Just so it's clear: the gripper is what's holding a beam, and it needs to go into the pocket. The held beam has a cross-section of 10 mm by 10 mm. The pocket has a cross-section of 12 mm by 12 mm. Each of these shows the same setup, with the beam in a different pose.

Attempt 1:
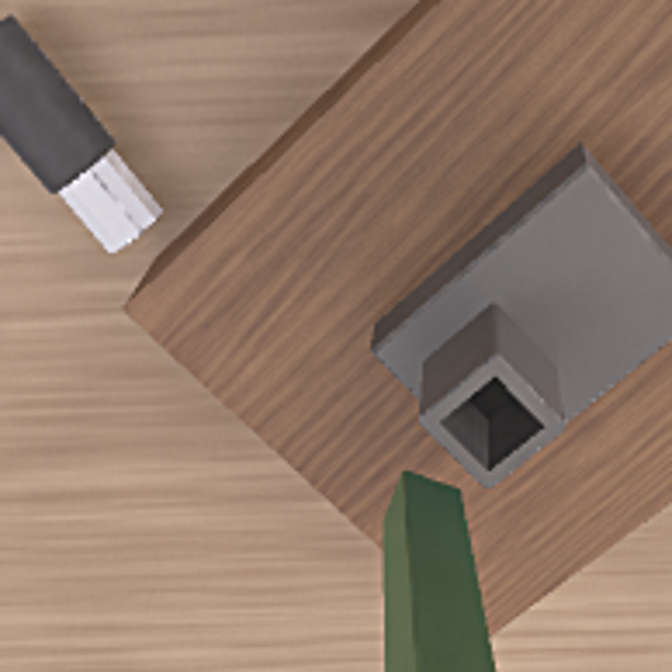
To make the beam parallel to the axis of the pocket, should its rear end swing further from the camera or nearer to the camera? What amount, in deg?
10° further
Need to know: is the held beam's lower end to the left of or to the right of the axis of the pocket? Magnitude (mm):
10.9 mm left
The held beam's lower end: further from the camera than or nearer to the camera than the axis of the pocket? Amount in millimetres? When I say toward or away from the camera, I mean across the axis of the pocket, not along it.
9.7 mm further
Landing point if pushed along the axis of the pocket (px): [423, 477]
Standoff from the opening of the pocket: 10.4 mm

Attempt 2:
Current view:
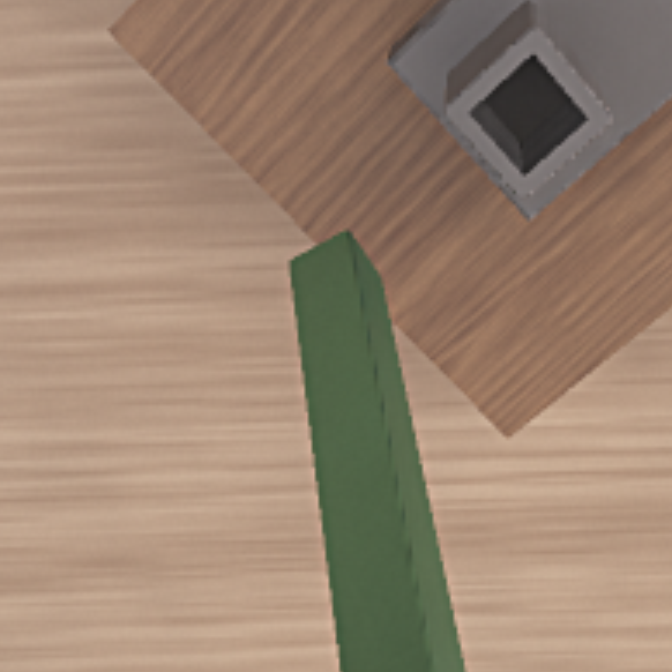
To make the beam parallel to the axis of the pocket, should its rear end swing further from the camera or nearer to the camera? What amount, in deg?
13° nearer
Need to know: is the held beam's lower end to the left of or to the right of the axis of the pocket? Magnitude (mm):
25.0 mm left
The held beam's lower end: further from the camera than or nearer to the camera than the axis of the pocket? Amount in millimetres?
21.9 mm further
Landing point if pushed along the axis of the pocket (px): [341, 250]
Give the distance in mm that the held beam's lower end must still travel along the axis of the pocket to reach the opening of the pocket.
Unclear when looking along the axis: probably 6 to 27 mm. A side view would settle it.

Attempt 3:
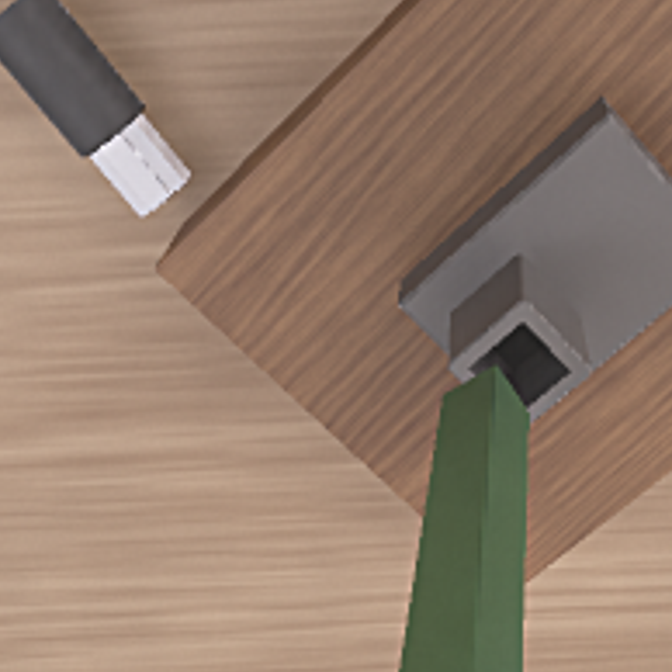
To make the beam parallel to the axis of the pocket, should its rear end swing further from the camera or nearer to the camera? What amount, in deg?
1° nearer
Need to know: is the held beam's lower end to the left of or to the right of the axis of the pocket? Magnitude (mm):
5.6 mm left
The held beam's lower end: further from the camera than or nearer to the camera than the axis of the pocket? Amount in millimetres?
2.0 mm nearer
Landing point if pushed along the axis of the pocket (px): [484, 360]
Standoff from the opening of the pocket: 17.9 mm

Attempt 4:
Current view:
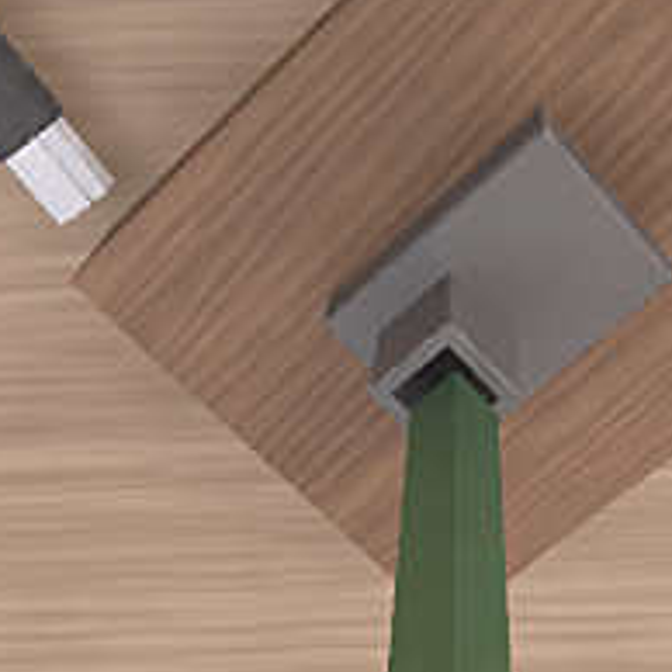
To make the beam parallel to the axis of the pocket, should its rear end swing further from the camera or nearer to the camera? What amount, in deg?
0°
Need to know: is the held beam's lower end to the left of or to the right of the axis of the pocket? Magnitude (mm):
1.4 mm right
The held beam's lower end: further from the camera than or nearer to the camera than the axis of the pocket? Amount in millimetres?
1.1 mm further
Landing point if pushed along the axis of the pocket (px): [454, 403]
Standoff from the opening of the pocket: 3.9 mm
